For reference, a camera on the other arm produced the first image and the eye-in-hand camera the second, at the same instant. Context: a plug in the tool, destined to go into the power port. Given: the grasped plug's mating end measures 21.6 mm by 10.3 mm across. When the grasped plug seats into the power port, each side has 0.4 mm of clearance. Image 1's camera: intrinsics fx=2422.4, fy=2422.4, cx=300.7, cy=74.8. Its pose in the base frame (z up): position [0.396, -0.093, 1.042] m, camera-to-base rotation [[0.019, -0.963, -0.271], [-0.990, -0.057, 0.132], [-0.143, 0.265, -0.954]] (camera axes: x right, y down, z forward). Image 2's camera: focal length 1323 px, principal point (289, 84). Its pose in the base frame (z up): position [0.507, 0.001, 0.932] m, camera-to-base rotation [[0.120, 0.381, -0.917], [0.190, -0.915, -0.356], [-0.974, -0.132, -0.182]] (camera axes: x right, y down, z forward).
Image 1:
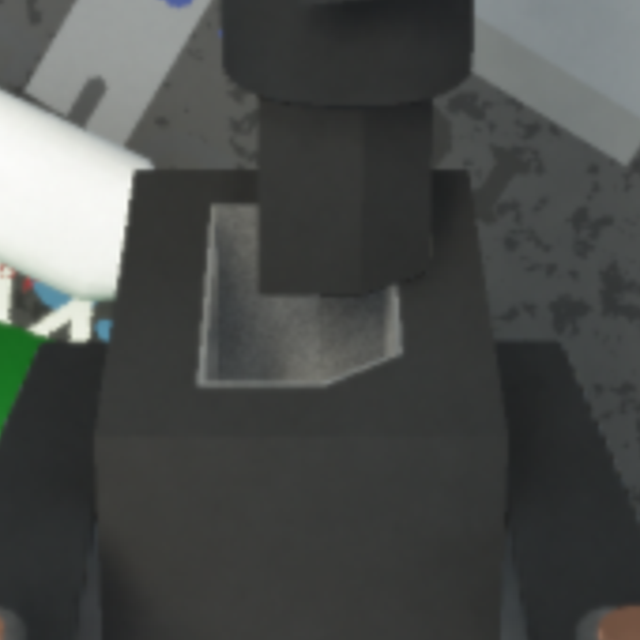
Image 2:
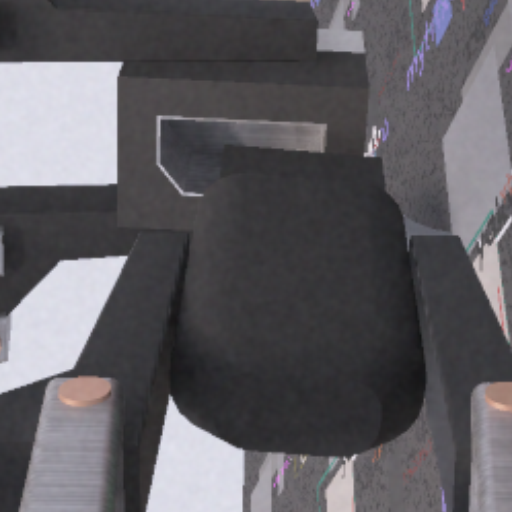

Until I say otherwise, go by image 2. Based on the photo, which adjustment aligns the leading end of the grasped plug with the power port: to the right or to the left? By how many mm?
left, 8.4 mm

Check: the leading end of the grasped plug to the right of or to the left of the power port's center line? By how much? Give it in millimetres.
right, 8.4 mm

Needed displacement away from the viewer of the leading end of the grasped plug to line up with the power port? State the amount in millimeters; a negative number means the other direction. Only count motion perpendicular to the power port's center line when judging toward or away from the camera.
-2.9

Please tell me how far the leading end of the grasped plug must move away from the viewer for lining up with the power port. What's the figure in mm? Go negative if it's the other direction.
-2.9

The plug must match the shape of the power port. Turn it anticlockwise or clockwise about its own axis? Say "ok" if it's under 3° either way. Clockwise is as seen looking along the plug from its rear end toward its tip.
ok
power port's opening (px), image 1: (301, 289)
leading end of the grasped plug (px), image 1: (347, 217)
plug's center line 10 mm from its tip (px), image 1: (348, 74)
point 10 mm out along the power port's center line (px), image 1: (301, 140)
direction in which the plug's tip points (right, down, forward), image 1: [0.00, 0.92, 0.40]
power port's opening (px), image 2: (240, 159)
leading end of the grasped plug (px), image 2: (299, 183)
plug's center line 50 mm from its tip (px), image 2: (297, 393)
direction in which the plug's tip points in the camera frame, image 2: [0.01, -0.36, 0.93]
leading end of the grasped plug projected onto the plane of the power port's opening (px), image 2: (299, 181)
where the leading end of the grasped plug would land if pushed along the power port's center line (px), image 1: (347, 227)
